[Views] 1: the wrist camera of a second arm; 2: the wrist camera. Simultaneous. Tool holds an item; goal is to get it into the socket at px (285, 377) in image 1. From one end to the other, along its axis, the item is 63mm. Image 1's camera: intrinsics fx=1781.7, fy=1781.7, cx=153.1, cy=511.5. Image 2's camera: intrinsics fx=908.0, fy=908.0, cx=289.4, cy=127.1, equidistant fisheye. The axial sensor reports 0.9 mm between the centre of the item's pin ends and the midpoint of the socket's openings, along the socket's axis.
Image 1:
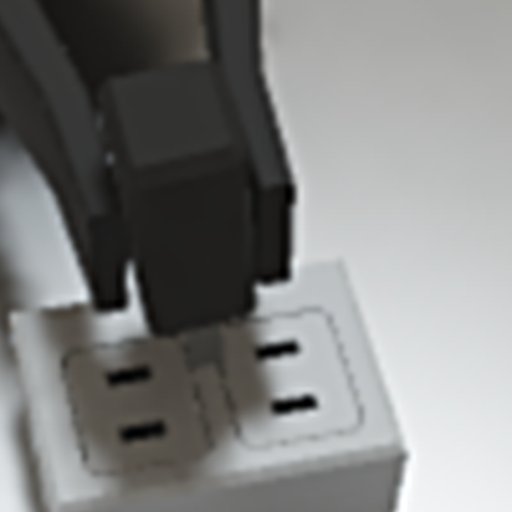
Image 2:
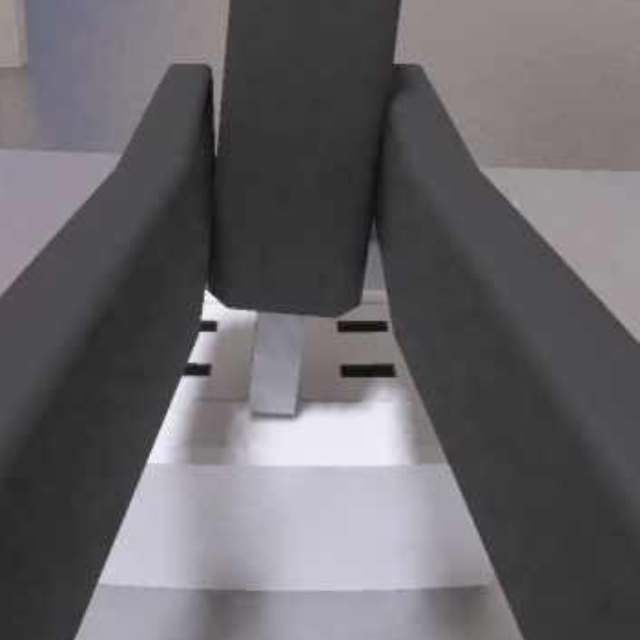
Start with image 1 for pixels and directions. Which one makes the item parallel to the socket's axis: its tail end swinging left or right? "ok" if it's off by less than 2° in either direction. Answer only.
Right

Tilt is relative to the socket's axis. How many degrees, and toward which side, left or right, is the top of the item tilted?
4 degrees, left

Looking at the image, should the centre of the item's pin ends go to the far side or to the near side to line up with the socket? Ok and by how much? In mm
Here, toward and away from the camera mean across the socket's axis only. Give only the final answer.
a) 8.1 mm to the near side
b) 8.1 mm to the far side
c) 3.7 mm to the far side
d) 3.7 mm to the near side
a

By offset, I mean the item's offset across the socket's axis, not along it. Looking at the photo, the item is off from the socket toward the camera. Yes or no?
No

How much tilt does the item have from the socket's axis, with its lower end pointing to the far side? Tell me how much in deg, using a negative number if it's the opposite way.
6

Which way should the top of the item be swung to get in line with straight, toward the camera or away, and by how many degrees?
Away from the camera, 6°

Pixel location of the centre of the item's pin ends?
(198, 334)

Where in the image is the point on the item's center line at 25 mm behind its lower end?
(188, 255)

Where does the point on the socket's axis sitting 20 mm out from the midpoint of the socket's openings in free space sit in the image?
(291, 307)

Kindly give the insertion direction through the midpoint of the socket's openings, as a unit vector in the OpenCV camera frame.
[0.01, 0.54, 0.84]

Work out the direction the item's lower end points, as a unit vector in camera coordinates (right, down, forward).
[0.09, 0.45, 0.89]

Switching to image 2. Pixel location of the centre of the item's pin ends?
(271, 388)

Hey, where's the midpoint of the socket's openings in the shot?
(187, 346)

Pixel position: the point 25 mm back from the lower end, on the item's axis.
(288, 229)

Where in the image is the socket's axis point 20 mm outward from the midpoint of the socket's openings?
(181, 233)

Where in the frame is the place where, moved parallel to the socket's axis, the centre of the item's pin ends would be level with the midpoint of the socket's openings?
(271, 393)

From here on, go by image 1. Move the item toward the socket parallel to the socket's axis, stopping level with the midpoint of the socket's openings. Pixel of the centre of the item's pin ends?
(198, 337)
